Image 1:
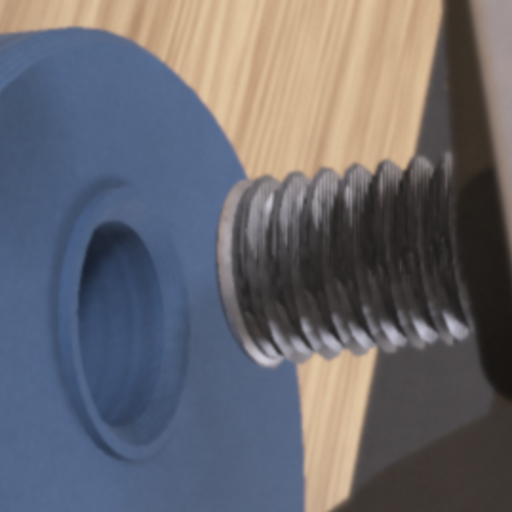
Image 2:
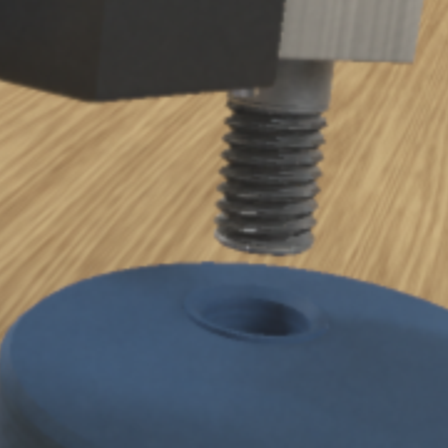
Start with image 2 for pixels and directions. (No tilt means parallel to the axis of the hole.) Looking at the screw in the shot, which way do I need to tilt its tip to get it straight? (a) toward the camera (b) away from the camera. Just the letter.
b
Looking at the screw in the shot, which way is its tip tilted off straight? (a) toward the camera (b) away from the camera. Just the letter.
a
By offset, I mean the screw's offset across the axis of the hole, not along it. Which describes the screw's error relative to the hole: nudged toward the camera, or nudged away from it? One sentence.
It's nudged away from the camera.
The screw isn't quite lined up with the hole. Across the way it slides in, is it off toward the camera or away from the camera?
away
